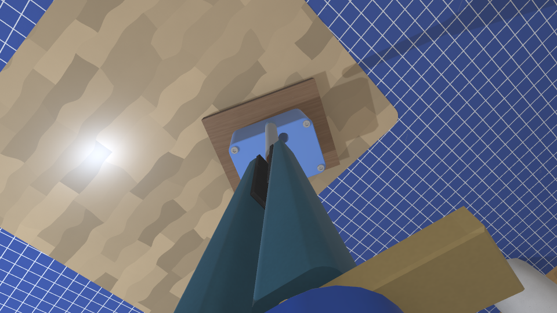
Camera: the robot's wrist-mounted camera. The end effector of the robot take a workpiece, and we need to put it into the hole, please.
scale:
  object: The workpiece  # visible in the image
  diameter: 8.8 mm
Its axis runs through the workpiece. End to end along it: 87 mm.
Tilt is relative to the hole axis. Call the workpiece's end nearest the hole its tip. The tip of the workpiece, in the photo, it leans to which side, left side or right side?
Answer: right
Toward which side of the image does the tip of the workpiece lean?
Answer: Right
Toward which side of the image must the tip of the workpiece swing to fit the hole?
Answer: Left
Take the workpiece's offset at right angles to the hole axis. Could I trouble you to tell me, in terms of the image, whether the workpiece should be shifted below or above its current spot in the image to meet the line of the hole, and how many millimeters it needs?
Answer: Below, 14 mm
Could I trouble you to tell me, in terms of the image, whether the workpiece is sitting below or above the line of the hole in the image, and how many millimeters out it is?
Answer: Above, 14 mm
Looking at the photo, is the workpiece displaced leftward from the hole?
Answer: Yes
